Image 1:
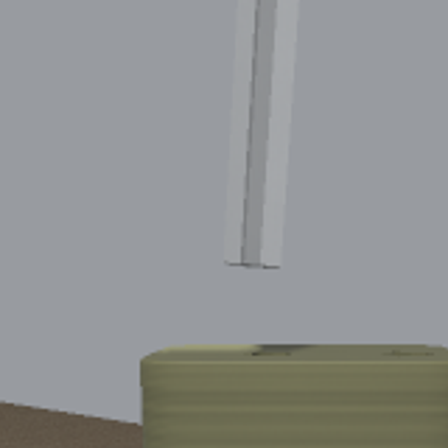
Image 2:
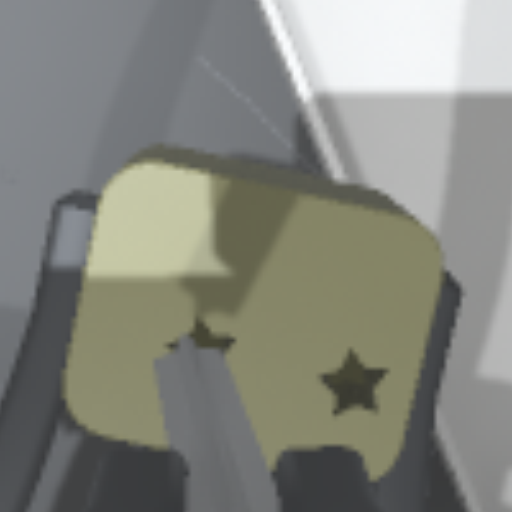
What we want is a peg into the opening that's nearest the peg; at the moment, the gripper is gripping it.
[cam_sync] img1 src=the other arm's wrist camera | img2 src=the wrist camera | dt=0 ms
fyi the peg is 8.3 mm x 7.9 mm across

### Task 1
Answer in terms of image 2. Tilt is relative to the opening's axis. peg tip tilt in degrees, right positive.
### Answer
-4
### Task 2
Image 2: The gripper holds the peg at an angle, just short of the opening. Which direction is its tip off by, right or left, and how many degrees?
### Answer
Left, 4 degrees
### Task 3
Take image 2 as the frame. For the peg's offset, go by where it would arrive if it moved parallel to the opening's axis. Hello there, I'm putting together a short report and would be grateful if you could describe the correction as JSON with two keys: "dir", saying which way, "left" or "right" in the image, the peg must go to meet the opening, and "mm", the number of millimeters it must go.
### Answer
{"dir": "right", "mm": 1.5}
